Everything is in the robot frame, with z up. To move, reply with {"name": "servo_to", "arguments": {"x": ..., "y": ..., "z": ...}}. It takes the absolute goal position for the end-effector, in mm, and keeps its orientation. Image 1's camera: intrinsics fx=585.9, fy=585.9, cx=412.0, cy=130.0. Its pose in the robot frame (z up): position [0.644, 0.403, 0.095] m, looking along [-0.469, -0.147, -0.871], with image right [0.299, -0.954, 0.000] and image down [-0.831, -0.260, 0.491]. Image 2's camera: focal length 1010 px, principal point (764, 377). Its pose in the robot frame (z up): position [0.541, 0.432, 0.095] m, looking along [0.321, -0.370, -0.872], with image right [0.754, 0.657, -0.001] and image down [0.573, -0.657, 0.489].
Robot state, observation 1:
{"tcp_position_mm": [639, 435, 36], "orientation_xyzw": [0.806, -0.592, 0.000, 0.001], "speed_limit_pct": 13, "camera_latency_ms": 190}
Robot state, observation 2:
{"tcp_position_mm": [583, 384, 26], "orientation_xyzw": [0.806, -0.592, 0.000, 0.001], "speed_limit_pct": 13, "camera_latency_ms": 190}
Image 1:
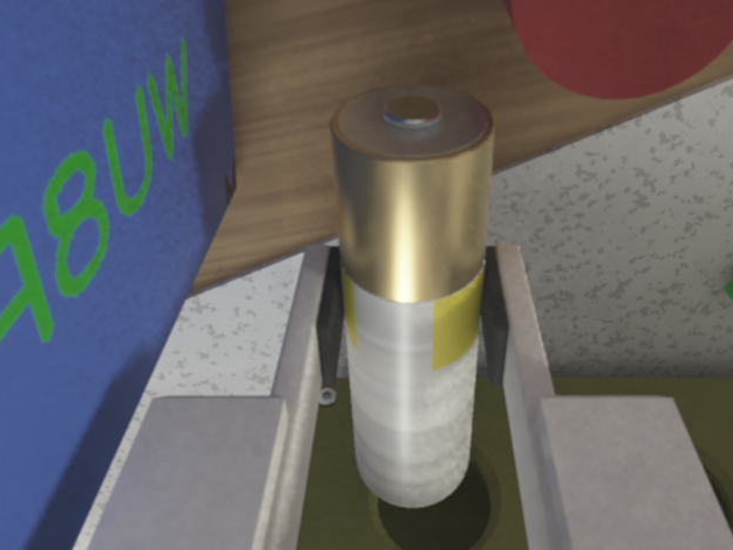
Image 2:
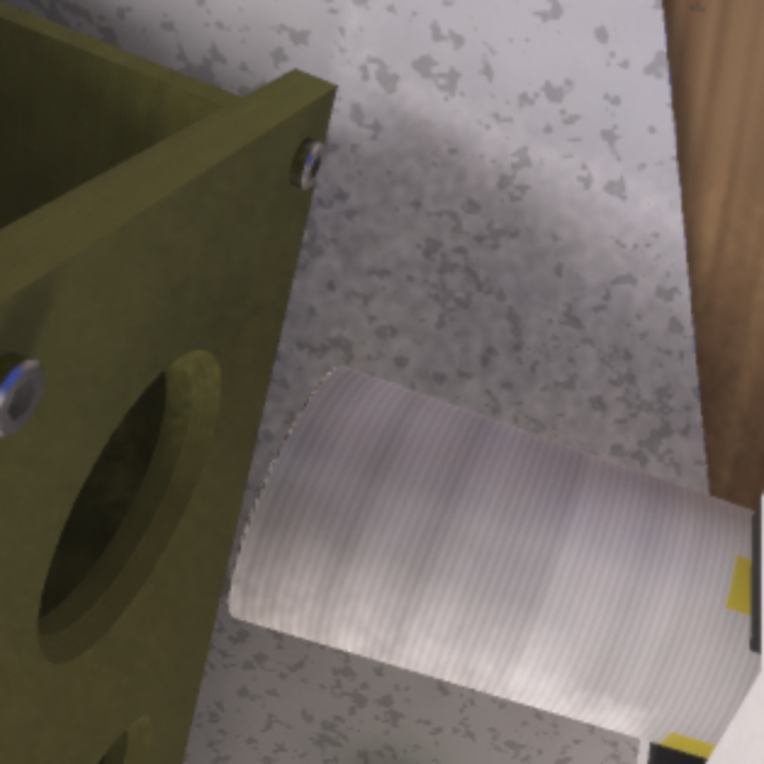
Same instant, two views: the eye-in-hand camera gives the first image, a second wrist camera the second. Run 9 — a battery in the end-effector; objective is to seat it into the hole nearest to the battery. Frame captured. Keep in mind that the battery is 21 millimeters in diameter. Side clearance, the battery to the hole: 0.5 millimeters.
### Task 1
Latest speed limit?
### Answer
13%

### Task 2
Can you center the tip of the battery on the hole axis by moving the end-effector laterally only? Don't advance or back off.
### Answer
{"name": "servo_to", "arguments": {"x": 584, "y": 380, "z": 28}}
